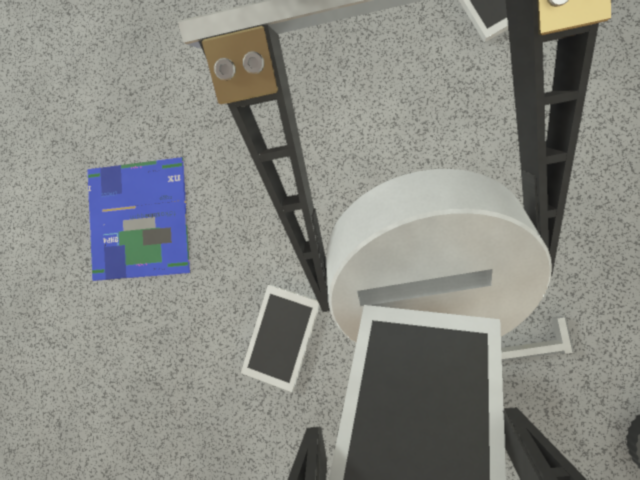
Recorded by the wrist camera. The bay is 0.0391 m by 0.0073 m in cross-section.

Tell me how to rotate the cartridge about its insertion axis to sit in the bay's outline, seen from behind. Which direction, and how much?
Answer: Counterclockwise, 3.5 degrees
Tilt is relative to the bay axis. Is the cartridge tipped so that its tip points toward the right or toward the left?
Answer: Its tip points toward the right.
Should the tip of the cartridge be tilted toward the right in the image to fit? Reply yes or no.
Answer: no
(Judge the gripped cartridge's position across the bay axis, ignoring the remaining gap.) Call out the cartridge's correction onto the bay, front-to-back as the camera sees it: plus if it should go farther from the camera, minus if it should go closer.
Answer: -6.5 mm
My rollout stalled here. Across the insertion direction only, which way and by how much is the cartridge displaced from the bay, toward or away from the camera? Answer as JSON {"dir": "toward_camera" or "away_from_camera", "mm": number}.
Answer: {"dir": "away_from_camera", "mm": 6.5}
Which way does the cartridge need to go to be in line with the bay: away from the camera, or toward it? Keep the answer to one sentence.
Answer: It needs to go toward the camera.
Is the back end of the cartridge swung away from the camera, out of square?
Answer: Yes
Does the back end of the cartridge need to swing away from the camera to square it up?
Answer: No
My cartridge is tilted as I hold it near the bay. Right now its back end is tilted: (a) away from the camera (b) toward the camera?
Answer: a
